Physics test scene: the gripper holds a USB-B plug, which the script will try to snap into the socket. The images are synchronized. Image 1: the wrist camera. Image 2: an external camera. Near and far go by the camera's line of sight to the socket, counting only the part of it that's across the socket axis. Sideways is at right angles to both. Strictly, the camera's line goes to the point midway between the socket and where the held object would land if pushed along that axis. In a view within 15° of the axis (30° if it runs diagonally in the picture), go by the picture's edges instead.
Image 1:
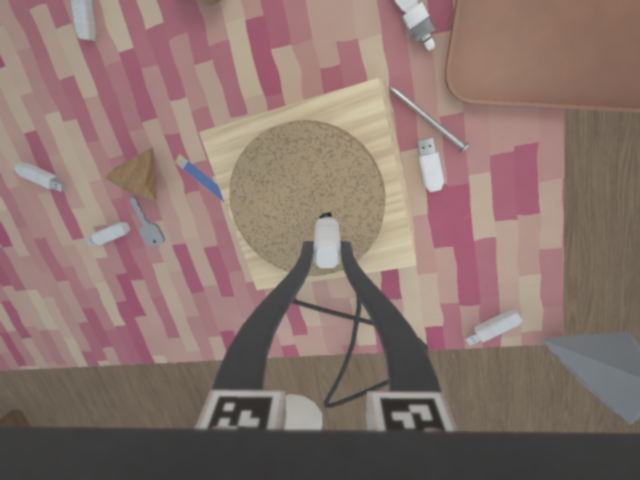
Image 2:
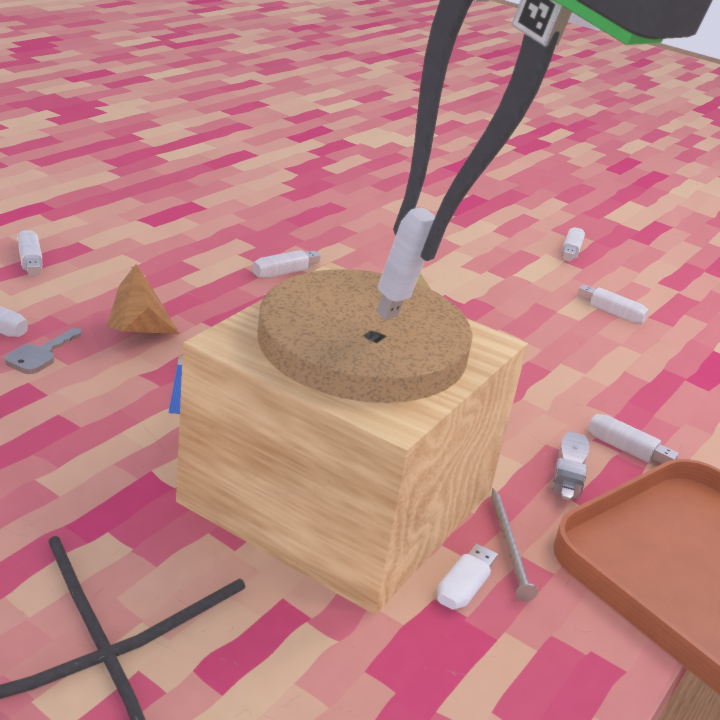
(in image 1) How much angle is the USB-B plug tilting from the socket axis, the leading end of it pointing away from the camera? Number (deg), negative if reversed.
+7
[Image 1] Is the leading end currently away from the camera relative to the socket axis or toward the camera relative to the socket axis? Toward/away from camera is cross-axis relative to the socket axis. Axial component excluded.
toward
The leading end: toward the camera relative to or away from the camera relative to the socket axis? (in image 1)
toward
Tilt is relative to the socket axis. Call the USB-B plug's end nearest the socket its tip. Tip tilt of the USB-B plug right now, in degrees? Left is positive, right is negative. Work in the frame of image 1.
+8°
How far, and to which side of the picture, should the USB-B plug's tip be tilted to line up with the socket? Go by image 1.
8° to the right
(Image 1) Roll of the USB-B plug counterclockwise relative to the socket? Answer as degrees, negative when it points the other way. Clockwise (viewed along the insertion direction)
-15
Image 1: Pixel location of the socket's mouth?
(326, 219)
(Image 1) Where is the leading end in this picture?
(327, 223)
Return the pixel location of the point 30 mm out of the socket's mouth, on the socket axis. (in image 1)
(316, 237)
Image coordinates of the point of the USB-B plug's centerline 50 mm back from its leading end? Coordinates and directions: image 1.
(326, 256)
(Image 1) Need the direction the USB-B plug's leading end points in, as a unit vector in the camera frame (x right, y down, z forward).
[0.01, -0.34, 0.94]
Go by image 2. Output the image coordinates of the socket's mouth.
(374, 336)
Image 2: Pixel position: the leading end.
(385, 313)
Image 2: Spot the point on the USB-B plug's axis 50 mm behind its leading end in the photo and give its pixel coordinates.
(421, 219)
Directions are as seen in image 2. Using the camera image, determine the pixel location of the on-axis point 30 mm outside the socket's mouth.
(383, 277)
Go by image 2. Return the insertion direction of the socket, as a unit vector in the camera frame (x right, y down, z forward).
[-0.13, 0.85, 0.52]
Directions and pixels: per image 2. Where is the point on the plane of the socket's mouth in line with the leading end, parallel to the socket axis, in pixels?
(381, 337)
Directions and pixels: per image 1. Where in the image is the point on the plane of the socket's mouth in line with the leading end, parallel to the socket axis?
(330, 216)
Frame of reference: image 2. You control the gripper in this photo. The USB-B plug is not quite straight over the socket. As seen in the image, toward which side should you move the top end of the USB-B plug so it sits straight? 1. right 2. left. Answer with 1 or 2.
2
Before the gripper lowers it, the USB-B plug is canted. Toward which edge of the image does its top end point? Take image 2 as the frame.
Right
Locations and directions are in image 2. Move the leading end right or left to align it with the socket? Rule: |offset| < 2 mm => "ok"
left
